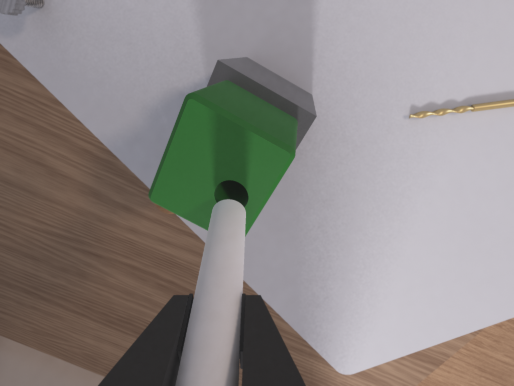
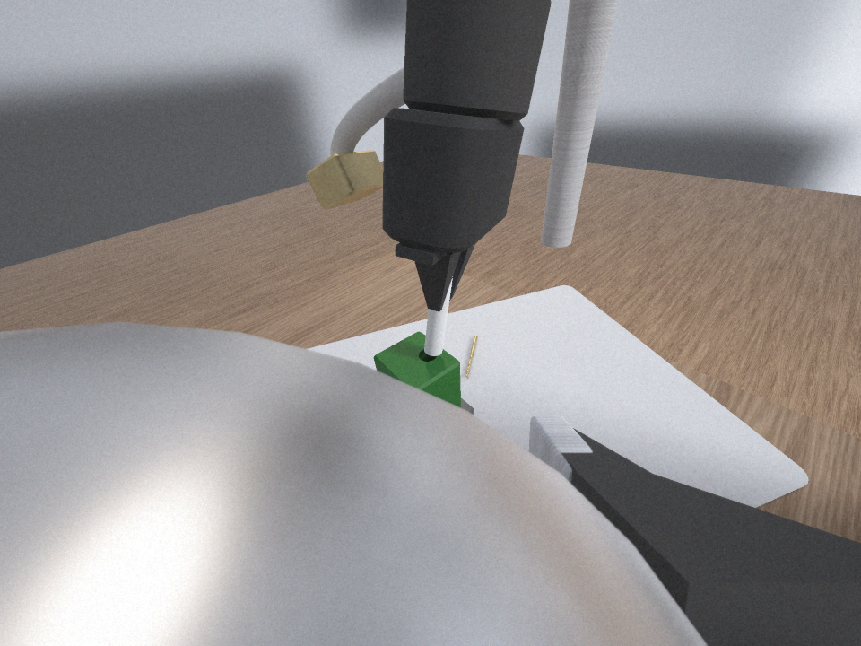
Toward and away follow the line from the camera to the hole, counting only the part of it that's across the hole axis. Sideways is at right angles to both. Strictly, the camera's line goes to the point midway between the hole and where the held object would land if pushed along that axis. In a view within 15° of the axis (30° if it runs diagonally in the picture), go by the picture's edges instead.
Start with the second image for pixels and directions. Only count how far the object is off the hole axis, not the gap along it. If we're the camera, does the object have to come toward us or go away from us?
away from us
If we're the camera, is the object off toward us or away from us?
toward us
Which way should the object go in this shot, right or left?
It should go left.
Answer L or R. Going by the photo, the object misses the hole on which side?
R
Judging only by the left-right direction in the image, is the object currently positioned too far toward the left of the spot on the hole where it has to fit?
No
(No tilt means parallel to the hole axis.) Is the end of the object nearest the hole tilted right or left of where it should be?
left
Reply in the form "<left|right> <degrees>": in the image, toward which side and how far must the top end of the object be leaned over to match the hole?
left 10
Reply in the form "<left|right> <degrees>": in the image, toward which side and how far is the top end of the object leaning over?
right 10
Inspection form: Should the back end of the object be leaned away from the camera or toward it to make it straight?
The back end should be leaned 4° toward the camera.
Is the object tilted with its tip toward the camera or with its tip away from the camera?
It's tilted 4° with its tip toward the camera.
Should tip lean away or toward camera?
away
